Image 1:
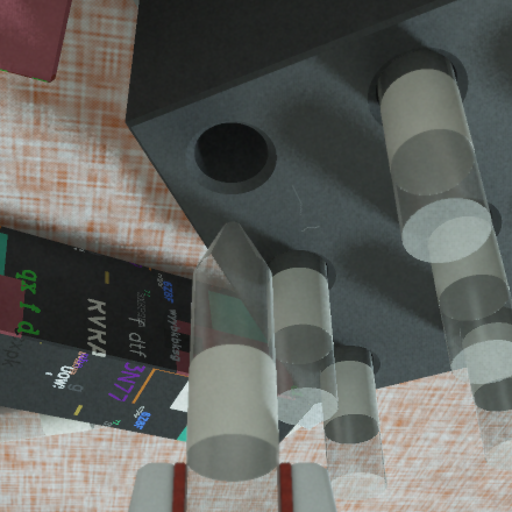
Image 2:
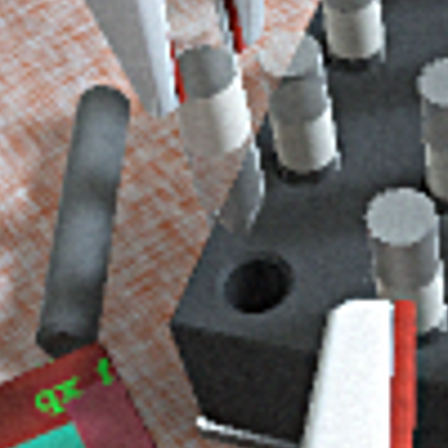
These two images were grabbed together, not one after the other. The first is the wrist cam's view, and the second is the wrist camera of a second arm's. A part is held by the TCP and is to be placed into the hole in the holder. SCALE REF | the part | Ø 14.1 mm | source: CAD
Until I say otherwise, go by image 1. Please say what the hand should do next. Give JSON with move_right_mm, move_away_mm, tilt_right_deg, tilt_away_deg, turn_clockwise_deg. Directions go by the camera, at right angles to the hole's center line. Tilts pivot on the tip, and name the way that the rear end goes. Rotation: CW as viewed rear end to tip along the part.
{"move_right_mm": -0.2, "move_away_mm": 0.1, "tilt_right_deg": 0, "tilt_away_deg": 0, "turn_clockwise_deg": 0}
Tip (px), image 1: [232, 228]
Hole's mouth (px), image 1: [231, 159]
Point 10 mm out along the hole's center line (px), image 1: [231, 193]
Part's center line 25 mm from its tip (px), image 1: [232, 333]
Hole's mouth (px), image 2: [254, 282]
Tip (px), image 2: [241, 229]
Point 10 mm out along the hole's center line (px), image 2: [247, 256]
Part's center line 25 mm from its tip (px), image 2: [222, 155]
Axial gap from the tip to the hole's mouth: 0.0198 m
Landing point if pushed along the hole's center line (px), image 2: [255, 281]
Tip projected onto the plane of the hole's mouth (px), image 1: [232, 158]
